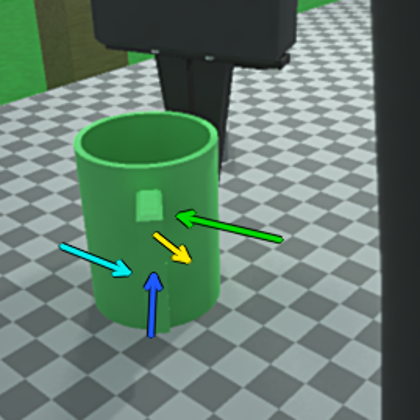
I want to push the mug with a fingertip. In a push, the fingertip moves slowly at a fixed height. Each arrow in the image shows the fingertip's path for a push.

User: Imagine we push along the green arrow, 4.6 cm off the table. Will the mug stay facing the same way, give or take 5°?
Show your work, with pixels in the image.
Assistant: The push goes from (280, 239) to (179, 216).
In the image, it goes mostly left.
The center of mass is at (153, 233).
The push's line passes above the center of mass.
Pushing left, above the center of mass, turns it counterclockwise.
Answer: No.
